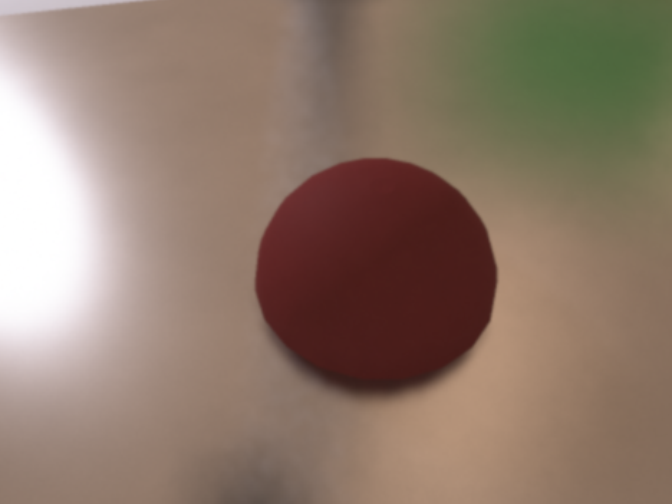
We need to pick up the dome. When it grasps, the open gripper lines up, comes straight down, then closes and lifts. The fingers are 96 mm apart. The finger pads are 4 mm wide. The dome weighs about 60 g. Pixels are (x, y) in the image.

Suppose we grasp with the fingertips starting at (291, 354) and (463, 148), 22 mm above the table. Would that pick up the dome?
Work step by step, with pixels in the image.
Way in: clear.
The fingers overlap it by 14 mm from their tips.
They meet a corner or a slope.
That's too steep for friction to hold.
Answer: No
